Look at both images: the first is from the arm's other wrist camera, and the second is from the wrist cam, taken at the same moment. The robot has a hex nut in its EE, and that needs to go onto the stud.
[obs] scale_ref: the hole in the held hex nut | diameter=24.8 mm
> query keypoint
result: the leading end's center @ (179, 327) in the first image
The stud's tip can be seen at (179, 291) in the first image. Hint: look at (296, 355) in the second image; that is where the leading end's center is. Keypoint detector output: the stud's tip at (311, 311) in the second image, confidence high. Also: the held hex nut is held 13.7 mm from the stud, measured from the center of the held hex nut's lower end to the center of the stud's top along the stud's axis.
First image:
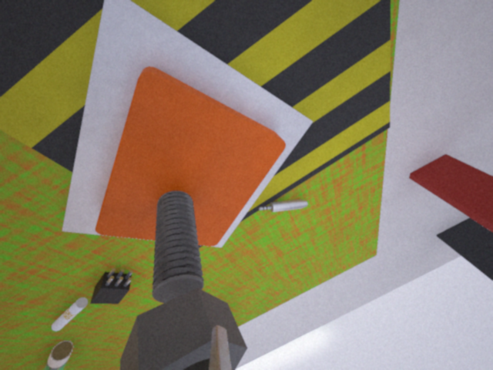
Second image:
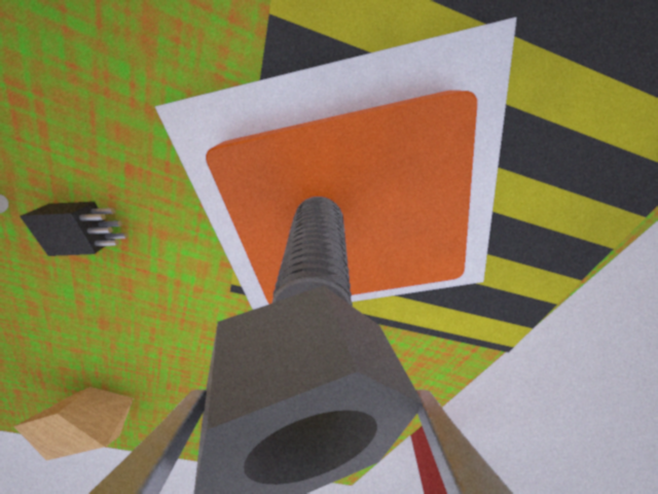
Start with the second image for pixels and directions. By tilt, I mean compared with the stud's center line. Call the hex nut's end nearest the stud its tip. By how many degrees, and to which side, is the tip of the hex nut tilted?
15° to the left

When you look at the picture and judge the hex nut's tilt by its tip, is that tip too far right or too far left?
The tip is too far left.

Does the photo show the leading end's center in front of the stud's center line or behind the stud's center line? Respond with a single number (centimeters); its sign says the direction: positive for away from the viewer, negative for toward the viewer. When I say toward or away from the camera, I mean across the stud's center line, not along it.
0.17

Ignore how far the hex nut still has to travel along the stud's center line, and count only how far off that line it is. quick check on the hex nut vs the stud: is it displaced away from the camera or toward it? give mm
away from the camera, 1.7 mm
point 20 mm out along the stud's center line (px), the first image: (181, 342)
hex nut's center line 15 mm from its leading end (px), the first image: (187, 367)
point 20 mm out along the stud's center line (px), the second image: (306, 376)
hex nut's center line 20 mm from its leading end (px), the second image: (314, 447)
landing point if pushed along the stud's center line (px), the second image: (301, 314)
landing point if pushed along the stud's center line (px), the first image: (178, 295)
